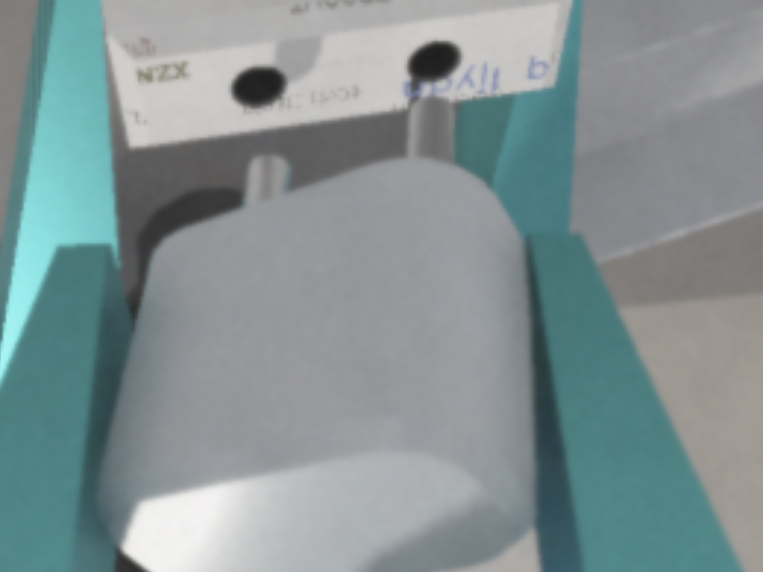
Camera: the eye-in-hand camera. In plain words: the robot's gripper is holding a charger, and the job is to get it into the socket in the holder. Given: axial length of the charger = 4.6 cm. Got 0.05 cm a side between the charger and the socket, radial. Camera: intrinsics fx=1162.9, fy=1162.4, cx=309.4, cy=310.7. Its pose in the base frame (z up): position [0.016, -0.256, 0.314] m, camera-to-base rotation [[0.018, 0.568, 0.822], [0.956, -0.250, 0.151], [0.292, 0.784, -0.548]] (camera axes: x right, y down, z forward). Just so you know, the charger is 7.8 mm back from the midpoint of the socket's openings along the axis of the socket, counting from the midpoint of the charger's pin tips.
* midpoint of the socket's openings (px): [347, 74]
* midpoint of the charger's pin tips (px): [348, 138]
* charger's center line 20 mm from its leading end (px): [332, 285]
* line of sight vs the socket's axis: 45.1°
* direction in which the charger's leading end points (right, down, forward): [0.10, -0.77, 0.63]
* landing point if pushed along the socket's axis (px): [334, 86]
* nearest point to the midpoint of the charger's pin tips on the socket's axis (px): [362, 127]
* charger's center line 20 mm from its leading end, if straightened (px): [390, 293]
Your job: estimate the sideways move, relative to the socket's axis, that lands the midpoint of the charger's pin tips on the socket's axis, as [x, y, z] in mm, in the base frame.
[-1.5, 1.4, 0.2]
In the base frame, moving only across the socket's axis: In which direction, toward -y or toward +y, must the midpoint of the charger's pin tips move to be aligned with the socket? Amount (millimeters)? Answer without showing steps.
1.4 mm +y
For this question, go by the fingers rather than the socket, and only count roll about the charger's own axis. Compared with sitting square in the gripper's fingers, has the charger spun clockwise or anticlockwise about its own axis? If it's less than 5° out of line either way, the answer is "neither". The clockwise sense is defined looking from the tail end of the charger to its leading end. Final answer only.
anticlockwise
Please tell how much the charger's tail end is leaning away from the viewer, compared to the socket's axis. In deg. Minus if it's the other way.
-7.9
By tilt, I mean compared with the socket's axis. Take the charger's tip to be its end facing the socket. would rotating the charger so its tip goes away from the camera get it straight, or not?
no
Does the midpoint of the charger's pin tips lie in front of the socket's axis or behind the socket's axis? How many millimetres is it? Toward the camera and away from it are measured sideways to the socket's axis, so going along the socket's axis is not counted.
1.2 mm behind
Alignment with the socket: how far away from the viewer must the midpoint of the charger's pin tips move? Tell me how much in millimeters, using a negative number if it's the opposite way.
-1.2
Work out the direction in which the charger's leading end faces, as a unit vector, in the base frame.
[0.08, 0.38, -0.92]
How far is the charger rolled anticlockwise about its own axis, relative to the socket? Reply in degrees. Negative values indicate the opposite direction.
28.4
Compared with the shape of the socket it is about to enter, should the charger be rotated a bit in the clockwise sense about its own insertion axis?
Yes
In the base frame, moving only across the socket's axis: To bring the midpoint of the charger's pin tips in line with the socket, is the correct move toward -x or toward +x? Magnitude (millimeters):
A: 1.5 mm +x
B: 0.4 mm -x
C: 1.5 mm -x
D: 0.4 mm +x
C
